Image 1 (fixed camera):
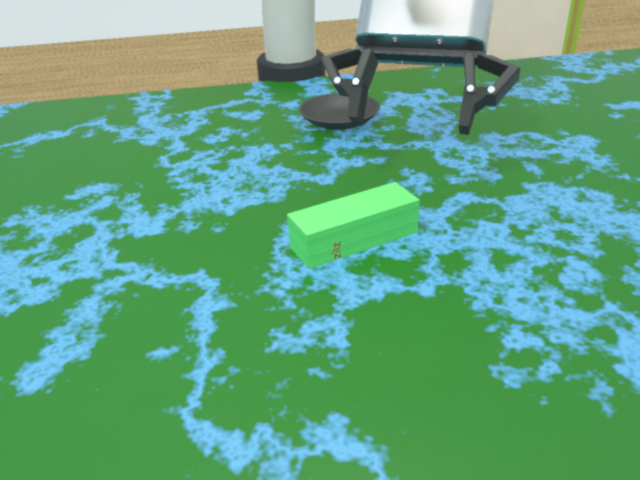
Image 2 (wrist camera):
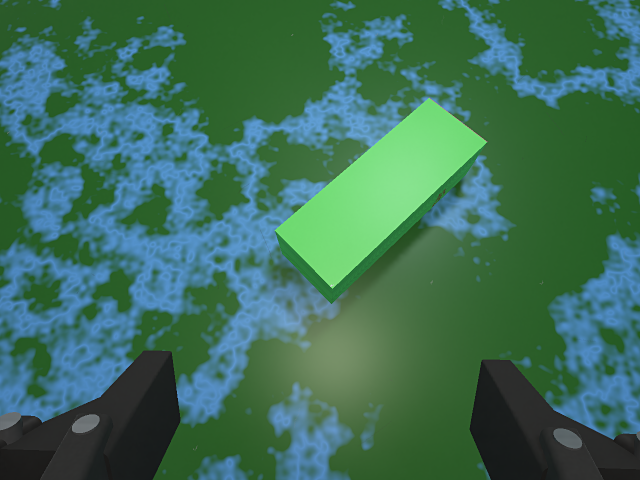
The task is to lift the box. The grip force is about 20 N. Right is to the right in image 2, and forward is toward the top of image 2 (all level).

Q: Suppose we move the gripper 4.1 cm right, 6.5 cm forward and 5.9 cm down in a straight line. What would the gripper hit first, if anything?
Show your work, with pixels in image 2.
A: Path of the gripper's tip: [324, 391] to [414, 238]
Height above the table: 6.0 cm to 0.1 cm
After 6.4 cm, a finger hits the box at [293, 247].
Answer: The box
